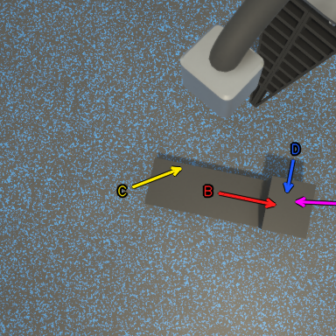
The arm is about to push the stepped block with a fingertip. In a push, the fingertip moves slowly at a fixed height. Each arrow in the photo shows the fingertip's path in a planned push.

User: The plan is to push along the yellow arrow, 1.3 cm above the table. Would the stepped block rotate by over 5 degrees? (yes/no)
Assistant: yes

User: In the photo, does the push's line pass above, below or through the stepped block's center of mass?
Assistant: Above it

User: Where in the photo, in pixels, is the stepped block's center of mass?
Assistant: (248, 200)
